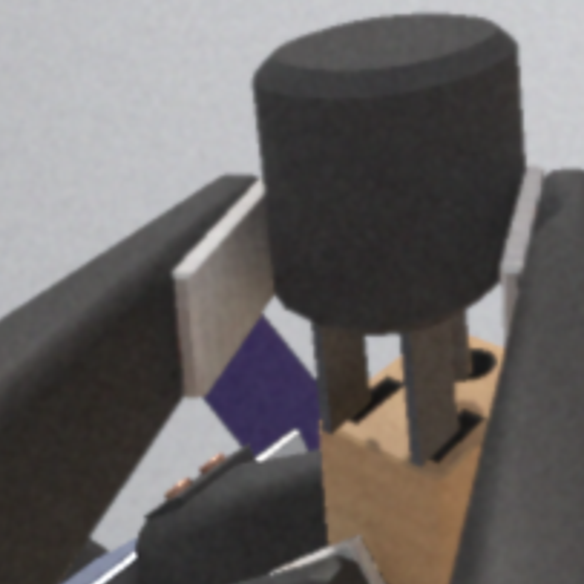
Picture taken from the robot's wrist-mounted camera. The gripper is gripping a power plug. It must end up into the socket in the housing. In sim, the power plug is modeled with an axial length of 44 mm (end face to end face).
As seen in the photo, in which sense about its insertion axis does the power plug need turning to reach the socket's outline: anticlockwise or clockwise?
clockwise
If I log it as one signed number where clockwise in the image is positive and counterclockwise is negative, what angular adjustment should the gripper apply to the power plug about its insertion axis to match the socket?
3°
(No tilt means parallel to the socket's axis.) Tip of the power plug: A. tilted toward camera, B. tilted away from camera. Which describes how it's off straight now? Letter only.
A
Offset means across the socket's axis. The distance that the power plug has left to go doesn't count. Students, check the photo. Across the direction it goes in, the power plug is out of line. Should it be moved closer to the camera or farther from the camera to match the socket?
Farther
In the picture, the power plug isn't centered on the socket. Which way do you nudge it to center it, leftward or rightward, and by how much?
Rightward, 2.4 mm
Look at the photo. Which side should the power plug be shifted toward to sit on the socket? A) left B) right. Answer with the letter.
B
